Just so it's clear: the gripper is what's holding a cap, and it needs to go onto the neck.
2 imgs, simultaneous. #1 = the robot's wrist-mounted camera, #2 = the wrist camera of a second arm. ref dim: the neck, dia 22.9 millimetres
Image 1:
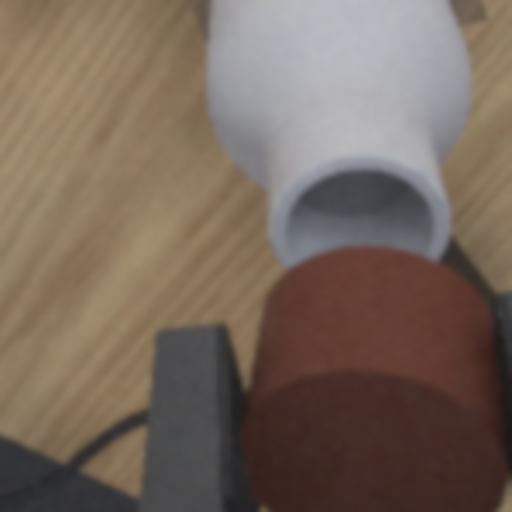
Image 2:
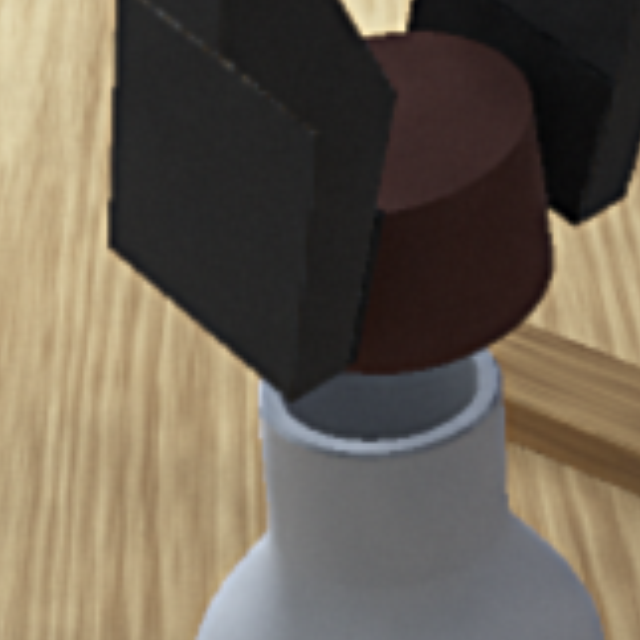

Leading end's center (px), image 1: (376, 334)
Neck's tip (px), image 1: (360, 229)
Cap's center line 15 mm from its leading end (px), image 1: (371, 447)
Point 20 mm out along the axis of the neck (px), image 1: (378, 351)
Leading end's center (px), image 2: (406, 276)
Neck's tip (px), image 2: (380, 382)
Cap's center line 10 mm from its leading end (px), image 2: (389, 188)
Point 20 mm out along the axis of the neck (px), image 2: (366, 197)
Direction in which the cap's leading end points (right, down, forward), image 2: [0.13, 0.84, 0.52]
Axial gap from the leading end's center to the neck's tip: 13.3 mm
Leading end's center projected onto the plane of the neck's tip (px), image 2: (414, 398)
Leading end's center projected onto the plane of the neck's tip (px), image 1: (364, 256)
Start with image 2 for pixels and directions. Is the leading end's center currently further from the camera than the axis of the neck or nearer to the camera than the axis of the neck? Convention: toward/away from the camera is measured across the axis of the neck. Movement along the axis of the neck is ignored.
Nearer
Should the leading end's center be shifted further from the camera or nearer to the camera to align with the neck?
Further
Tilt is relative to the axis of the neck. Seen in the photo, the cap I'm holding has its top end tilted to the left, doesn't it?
Yes
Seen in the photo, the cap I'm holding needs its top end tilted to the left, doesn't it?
No
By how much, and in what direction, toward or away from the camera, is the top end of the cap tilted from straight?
7° toward the camera
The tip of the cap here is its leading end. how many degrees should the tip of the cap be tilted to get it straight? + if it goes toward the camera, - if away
+7°
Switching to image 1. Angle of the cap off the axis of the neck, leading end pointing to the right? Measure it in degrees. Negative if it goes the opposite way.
+9
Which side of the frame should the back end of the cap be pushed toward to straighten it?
Right
